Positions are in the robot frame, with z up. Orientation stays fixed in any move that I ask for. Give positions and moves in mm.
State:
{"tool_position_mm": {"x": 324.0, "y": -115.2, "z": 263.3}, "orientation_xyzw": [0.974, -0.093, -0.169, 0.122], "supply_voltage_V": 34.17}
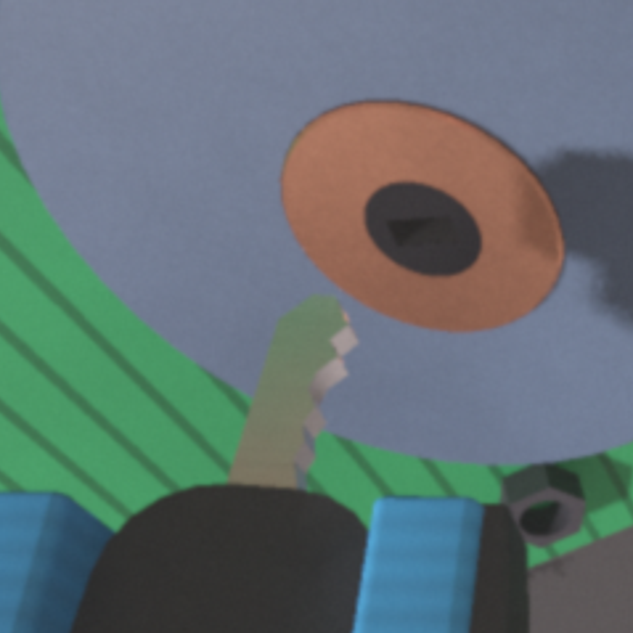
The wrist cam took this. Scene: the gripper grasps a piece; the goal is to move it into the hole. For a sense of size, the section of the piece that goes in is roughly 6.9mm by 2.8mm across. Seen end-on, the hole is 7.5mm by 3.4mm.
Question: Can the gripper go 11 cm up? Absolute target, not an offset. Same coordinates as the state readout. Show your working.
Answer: Now at {"x": 324.0, "y": -115.2, "z": 263.3}
Move by {"x": 0.0, "y": 0.0, "z": 110.0}
x: 324.0 + 0.0 = 324.0
y: -115.2 + 0.0 = -115.2
z: 263.3 + 110.0 = 373.3
So: {"x": 324.0, "y": -115.2, "z": 373.3}
